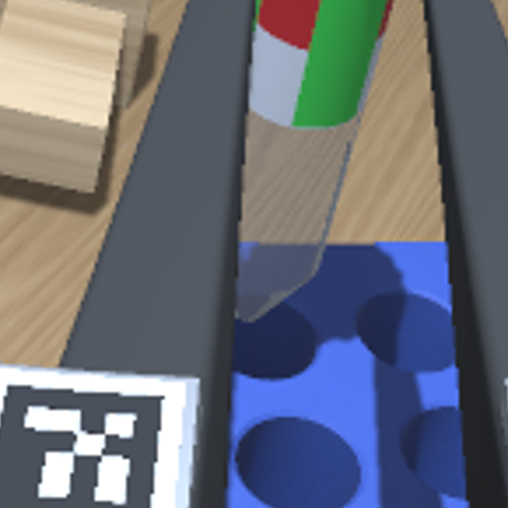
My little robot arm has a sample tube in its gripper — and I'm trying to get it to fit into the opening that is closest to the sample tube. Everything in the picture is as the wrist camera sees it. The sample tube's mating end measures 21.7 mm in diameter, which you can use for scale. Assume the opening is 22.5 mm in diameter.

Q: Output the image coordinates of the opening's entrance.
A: x=261, y=333

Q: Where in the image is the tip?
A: x=246, y=310

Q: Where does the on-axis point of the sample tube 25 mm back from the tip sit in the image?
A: x=266, y=226

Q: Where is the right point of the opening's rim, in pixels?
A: x=317, y=350

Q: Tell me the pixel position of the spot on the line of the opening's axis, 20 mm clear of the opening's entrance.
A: x=284, y=264

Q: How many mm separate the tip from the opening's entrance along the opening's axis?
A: 6 mm

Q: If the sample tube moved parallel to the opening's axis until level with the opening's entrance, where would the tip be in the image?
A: x=240, y=329

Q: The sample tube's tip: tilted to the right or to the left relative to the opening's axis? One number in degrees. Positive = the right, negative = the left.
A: 3

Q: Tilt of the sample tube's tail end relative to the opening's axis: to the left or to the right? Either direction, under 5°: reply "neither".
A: neither

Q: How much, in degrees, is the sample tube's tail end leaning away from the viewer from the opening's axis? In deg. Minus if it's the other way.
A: -5
